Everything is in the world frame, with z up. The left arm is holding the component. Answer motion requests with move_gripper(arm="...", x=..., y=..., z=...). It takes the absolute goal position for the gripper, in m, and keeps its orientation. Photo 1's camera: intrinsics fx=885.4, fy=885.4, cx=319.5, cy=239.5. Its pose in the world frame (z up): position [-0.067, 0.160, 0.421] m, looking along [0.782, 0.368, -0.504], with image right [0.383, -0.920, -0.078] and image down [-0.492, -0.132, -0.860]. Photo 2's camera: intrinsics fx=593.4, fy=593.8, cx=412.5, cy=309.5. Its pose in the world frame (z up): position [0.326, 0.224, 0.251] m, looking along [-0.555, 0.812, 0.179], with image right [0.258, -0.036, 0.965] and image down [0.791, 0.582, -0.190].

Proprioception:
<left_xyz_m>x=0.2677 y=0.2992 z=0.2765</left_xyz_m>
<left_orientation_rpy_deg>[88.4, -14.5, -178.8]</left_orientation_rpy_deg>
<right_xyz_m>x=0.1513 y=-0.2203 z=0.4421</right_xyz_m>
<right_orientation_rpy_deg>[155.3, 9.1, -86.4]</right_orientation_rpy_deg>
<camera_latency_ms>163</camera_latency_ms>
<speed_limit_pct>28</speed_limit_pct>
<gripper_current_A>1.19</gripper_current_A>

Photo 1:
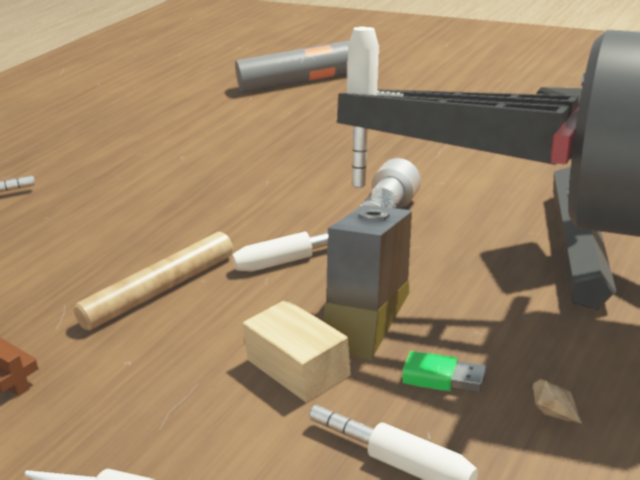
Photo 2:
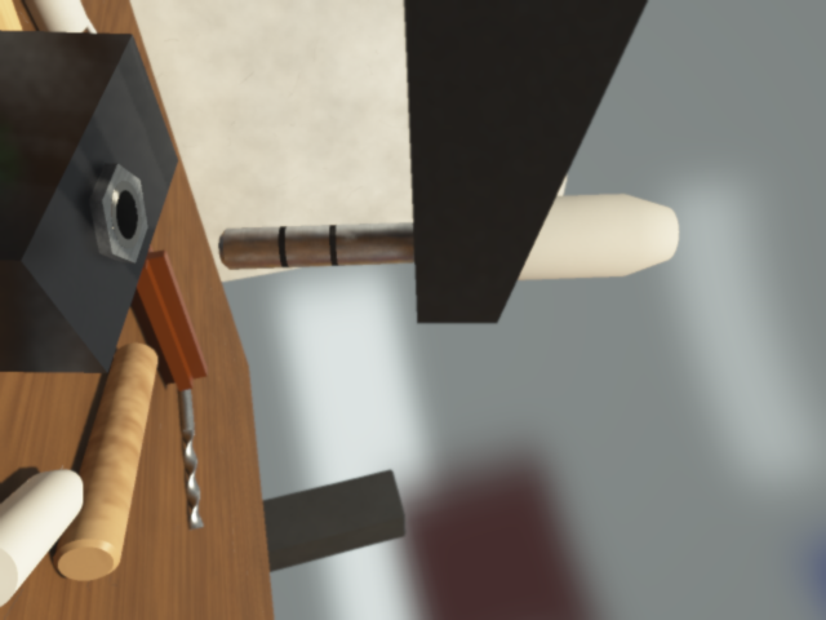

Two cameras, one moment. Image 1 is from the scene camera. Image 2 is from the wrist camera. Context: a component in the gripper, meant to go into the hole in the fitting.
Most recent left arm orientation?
[88.4, -14.5, -178.8]
